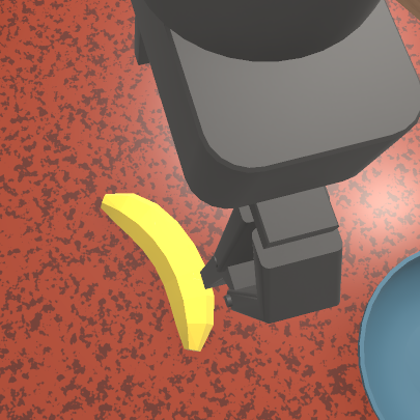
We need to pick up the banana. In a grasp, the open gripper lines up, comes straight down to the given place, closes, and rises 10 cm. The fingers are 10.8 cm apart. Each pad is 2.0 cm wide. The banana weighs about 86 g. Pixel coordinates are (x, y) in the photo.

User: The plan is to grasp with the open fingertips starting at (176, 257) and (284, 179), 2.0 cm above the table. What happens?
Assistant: A finger hits the banana on the way in.
